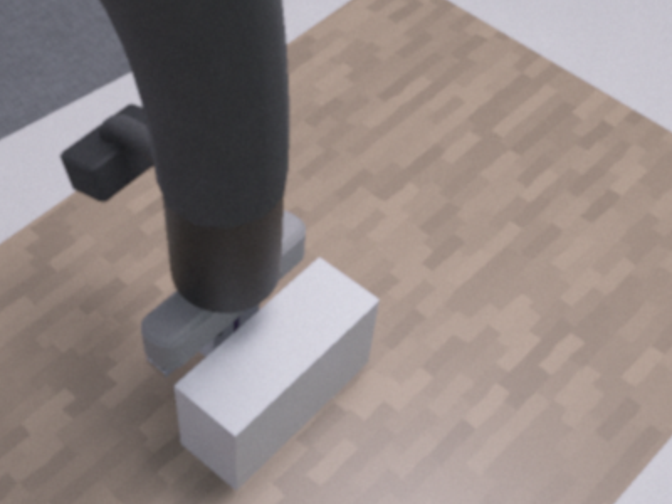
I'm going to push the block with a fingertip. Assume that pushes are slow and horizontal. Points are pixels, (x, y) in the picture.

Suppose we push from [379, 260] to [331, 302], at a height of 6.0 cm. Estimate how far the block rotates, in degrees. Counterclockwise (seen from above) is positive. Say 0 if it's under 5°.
0
